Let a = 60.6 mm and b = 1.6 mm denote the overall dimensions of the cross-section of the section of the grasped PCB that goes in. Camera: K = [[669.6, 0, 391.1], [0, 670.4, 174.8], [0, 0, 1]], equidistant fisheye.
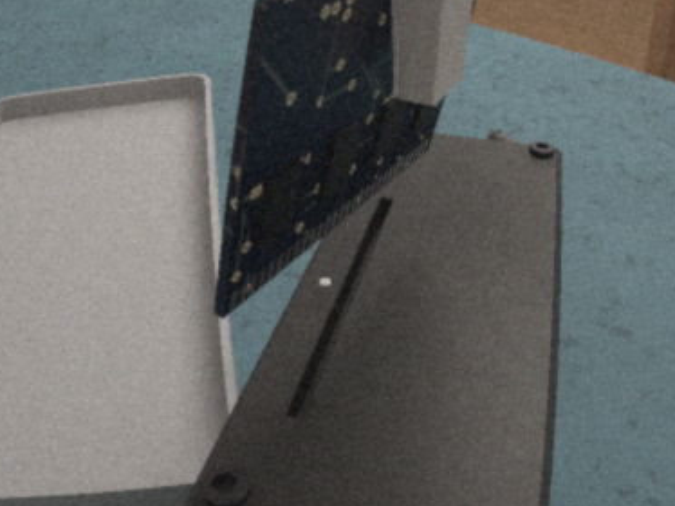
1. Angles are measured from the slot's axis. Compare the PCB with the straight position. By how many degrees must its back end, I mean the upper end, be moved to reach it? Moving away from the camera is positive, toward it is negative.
+4°

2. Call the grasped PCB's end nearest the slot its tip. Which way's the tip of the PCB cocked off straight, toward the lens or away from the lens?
Away

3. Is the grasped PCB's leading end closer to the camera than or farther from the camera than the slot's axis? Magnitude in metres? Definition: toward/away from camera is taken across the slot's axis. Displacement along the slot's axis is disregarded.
Closer, 0.0035 m

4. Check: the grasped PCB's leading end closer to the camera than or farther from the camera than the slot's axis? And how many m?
Closer, 0.0035 m

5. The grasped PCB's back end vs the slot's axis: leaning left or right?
Right

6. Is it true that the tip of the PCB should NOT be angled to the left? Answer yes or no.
yes

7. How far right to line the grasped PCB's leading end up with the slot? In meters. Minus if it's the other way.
+0.0010

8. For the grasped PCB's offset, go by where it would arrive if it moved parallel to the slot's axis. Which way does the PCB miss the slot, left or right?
left

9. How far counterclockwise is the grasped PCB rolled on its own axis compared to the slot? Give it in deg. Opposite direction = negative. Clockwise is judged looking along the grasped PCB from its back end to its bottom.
-17

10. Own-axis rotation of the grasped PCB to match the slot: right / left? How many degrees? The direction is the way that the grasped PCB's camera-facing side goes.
Right, 17 deg
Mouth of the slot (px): [348, 287]
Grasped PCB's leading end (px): [341, 216]
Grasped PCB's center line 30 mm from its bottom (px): [385, 48]
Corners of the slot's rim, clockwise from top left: [380, 197], [392, 199], [302, 417], [285, 413]
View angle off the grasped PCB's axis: 53 deg
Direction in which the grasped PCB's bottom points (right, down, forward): [-0.24, 0.81, 0.54]
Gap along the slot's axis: 0.0178 m
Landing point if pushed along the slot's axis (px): [343, 300]
